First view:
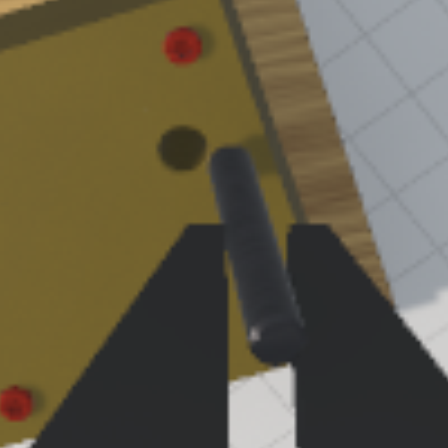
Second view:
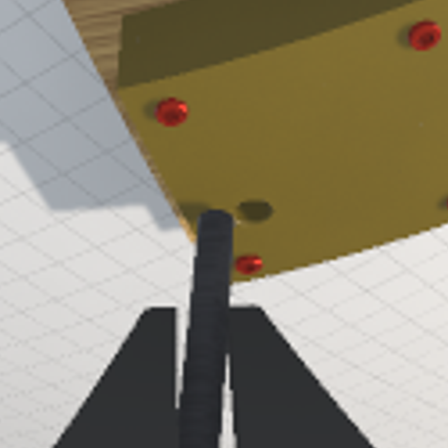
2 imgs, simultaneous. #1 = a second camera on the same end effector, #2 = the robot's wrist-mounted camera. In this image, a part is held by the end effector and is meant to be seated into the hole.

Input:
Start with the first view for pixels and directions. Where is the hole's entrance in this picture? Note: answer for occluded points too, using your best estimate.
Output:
(184, 149)
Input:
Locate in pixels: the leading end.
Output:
(230, 163)
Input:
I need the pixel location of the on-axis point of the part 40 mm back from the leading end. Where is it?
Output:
(277, 339)
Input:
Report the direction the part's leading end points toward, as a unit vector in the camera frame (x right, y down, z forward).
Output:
[-0.10, -0.28, 0.96]
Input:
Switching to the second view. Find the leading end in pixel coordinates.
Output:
(216, 217)
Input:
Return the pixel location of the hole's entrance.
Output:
(252, 213)
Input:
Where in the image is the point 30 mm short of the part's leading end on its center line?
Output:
(201, 395)
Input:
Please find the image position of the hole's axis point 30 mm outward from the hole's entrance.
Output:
(271, 386)
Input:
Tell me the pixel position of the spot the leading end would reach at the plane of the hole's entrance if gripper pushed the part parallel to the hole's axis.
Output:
(215, 210)
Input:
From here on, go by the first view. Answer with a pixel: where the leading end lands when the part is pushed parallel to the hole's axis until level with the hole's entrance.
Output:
(230, 158)
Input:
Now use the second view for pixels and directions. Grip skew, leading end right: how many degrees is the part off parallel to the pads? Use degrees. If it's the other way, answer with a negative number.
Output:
6
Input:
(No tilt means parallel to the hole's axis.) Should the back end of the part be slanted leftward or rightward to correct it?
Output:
It should be slanted rightward.
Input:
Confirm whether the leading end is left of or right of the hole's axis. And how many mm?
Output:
left, 5 mm
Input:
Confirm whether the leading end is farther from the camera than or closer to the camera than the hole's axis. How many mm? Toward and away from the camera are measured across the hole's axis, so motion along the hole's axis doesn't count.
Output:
closer, 2 mm
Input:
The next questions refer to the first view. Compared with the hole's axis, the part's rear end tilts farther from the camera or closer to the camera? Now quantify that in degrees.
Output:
0 deg
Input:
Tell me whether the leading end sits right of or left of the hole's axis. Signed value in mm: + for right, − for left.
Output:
5
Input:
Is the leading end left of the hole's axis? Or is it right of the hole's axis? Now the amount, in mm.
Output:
right, 5 mm
